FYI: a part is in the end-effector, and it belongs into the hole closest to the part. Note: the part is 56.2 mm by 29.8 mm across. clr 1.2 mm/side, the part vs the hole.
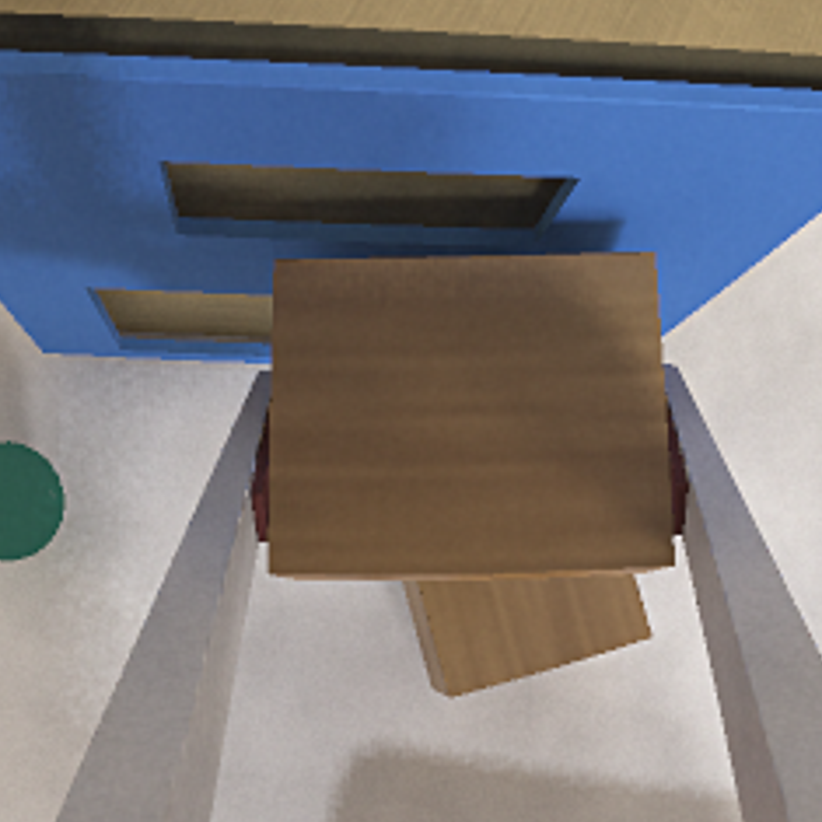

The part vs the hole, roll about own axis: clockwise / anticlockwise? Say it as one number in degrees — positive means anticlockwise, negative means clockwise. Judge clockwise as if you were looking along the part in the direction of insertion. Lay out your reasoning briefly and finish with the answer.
Across its leading end, its midline runs from (288, 285) to (641, 278)
Matched to the hole, that would run from (286, 278) to (636, 286)
So it's rolled about 9° anticlockwise
Final answer: 9

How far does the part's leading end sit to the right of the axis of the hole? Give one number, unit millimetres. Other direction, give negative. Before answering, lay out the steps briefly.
Leading end at (465, 283), hole at (364, 209)
Gap along the axis ≈ 7.8 mm
Pushed straight in, it lands at (464, 236)
Its miss has a component of 99.9 px to the right
Scale that way ≈ 6.46 px/mm
Offset = 99.9 / 6.46 = 15.5 mm
Final answer: 15.5

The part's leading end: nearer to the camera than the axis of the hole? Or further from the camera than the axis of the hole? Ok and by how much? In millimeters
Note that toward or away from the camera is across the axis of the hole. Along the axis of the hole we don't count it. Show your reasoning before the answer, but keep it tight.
Leading end at (465, 283), hole at (364, 209)
Gap along the axis ≈ 7.8 mm
Pushed straight in, it lands at (464, 236)
Its miss has a component of 27.9 px further from the camera
Scale that way ≈ 2.07 px/mm
Offset = 27.9 / 2.07 = 13.5 mm
Final answer: Further, 13.5 mm
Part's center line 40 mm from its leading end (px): (470, 537)
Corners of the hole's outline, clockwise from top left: (158, 161), (581, 177), (534, 246), (176, 234)
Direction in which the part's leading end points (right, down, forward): [-0.02, -0.92, 0.40]
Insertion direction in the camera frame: [-0.02, -0.92, 0.40]
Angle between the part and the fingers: 45°
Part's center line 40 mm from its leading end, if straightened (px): (470, 537)
